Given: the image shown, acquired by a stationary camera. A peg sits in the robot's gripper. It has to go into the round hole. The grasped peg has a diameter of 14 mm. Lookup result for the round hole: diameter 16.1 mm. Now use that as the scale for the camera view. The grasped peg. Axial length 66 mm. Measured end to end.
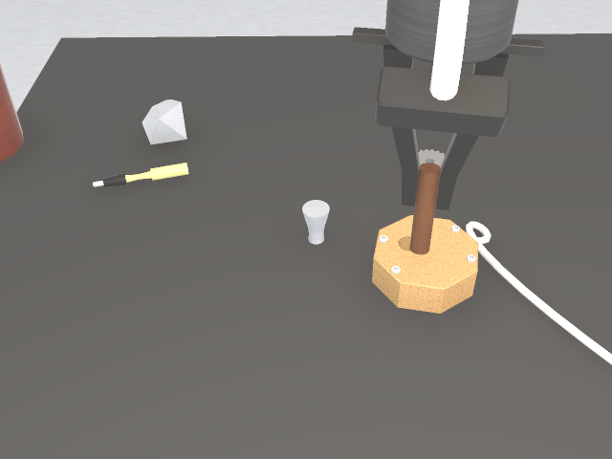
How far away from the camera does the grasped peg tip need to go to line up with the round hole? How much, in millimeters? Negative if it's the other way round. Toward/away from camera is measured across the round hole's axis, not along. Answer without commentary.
+15.6
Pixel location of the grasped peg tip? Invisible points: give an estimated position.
[419, 248]
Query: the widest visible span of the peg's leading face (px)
20 px
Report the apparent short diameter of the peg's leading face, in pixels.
11 px
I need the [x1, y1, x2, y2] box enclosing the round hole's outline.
[398, 236, 420, 251]
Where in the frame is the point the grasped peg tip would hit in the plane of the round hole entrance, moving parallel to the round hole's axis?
[418, 259]
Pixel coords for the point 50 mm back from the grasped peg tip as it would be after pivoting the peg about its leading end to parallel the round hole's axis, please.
[426, 194]
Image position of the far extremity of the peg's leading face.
[420, 243]
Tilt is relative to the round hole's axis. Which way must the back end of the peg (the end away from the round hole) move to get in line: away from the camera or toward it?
Toward it
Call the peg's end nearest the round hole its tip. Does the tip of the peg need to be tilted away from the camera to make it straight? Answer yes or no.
yes
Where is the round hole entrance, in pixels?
[409, 243]
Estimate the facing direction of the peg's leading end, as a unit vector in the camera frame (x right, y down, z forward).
[-0.01, 0.82, 0.57]
